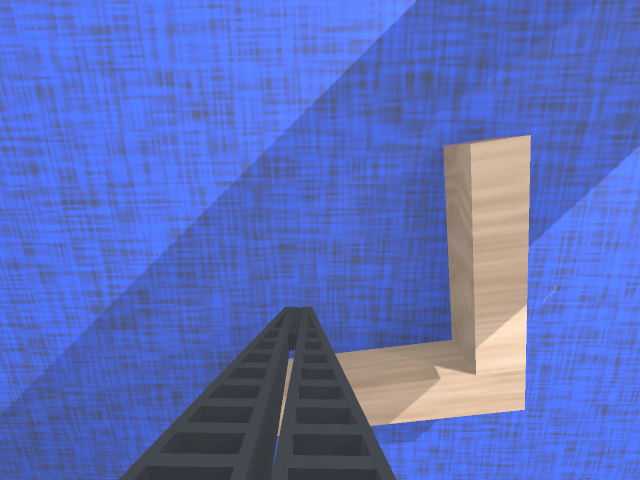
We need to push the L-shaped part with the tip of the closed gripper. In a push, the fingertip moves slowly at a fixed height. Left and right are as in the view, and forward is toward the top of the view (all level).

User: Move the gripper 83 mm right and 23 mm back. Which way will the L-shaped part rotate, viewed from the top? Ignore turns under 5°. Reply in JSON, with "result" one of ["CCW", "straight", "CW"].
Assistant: {"result": "straight"}
